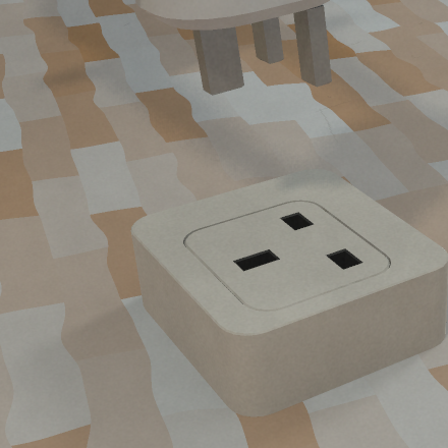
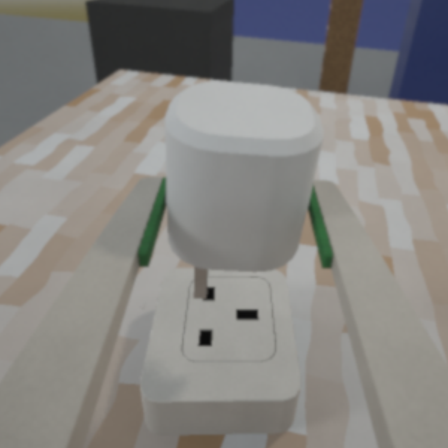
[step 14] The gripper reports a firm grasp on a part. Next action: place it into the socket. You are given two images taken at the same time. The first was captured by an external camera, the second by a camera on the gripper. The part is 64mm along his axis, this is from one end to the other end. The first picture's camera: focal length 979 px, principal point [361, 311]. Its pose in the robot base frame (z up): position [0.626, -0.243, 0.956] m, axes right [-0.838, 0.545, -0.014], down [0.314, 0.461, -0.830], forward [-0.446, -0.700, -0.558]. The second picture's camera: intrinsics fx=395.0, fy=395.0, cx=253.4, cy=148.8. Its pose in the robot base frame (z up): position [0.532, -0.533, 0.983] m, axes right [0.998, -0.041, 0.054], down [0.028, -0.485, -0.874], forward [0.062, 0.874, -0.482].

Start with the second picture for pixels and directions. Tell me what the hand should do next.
Tilt the part's top 2 degrees left and 4 degrees away from the camera, pivoting on its lower end. Move the part 10.1 mm away from the camera. Then guide it straight in.

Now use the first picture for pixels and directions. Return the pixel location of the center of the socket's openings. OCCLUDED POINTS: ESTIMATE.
[285, 250]

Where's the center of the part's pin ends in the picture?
[255, 81]

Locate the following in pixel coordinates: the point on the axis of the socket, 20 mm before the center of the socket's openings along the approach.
[279, 173]

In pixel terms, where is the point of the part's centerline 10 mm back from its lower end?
[248, 36]

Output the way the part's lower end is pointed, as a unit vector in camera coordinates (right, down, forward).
[0.09, 0.85, 0.53]

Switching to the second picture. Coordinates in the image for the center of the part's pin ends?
[230, 266]

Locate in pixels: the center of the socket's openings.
[229, 314]

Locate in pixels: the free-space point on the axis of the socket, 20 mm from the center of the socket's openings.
[231, 280]

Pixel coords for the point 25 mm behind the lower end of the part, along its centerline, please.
[235, 214]

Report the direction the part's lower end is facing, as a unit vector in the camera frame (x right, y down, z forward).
[-0.10, 0.84, 0.54]

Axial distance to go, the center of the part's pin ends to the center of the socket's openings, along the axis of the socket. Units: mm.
38.1 mm

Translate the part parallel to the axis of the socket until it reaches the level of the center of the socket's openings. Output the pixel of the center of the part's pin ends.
[227, 335]

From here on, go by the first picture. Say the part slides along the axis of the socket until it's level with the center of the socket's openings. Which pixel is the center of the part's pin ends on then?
[266, 232]
